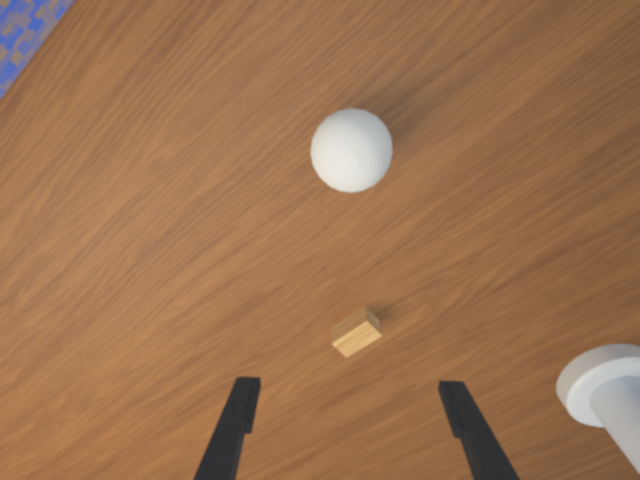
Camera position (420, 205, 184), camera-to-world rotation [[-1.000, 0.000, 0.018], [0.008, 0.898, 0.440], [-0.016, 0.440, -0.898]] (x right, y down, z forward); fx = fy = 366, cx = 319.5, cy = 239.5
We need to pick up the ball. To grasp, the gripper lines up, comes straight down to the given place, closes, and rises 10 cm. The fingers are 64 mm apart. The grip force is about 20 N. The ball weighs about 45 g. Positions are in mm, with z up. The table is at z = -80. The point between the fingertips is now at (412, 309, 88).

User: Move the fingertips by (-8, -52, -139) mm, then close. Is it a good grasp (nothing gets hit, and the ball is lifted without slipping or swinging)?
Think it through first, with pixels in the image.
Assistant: Open fingertips: (301, 151) and (401, 153)
Their height above the table: 29 mm
Way in: clear.
The fingers overlap it by 23 mm from their tips.
Width at the pads: 51 mm
Once gripped, the pads press on it about 10° from head-on.
Weight: about 45 g
Center of mass: (351, 151), 0 mm horizontally from the middle of where it's gripped
The pads can hold that.
Answer: Yes

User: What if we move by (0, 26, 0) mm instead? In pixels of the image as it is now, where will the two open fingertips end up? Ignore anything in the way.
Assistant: (266, 429) and (429, 432)

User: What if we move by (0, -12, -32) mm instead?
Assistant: (270, 302) and (421, 305)

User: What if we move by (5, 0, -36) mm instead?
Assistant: (262, 317) and (404, 320)

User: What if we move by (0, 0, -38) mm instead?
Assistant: (274, 315) and (415, 318)

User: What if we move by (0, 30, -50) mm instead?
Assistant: (281, 348) and (405, 350)

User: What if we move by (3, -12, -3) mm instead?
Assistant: (250, 350) and (431, 354)
